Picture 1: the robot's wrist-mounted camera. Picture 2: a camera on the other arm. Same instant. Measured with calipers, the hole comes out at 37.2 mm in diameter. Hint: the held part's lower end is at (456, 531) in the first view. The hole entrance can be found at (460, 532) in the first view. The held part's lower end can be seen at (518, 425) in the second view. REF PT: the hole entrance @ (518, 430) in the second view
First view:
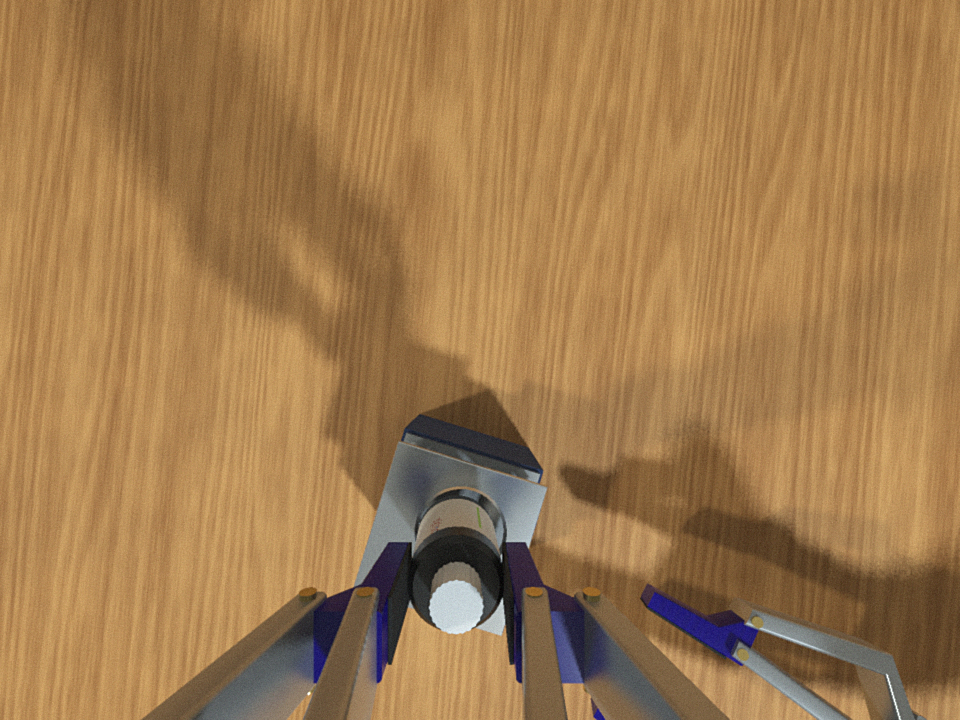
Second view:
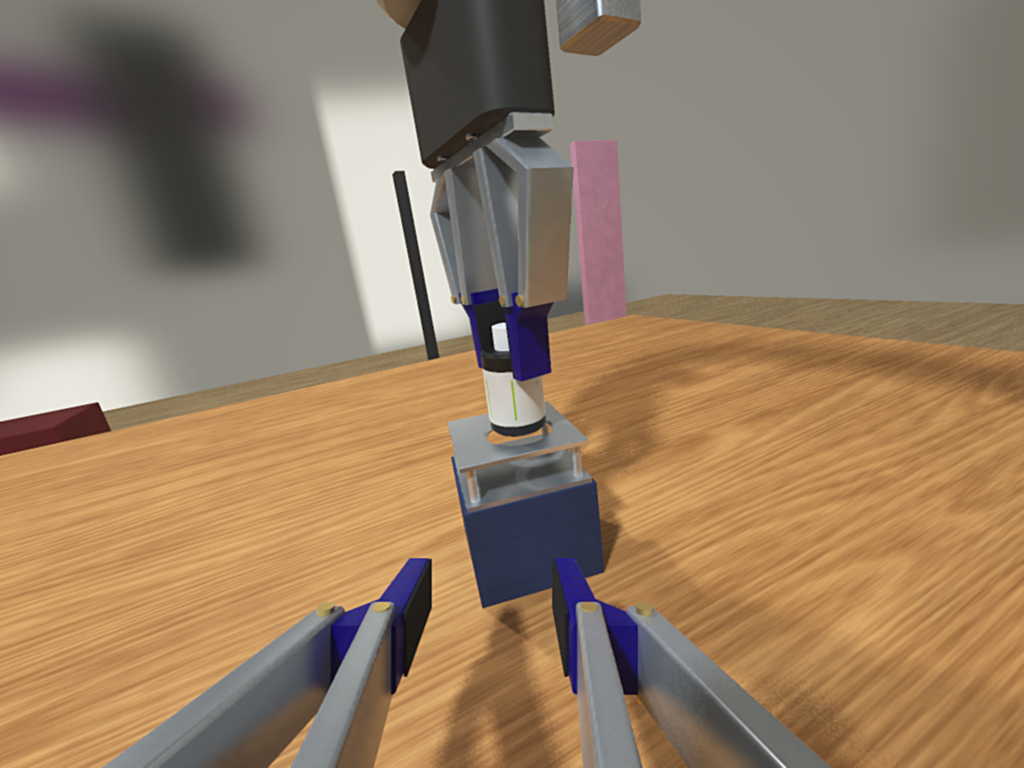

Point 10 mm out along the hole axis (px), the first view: (460, 542)
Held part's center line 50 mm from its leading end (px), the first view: (456, 591)
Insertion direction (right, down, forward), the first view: [-0.01, 0.00, 1.00]
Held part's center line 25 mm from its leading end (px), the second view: (513, 384)
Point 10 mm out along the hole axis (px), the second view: (516, 413)
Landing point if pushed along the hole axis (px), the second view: (519, 428)
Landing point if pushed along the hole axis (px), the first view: (456, 529)
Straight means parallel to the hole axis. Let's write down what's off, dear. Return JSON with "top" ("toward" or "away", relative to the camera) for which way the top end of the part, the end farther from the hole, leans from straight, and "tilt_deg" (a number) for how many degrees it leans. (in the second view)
{"top": "toward", "tilt_deg": 2}
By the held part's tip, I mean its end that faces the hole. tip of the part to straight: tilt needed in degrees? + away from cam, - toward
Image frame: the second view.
-2°
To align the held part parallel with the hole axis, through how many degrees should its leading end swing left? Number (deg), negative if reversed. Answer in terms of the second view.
-1
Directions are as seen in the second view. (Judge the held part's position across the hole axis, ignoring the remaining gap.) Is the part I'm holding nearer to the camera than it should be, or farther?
It's farther than it should be.
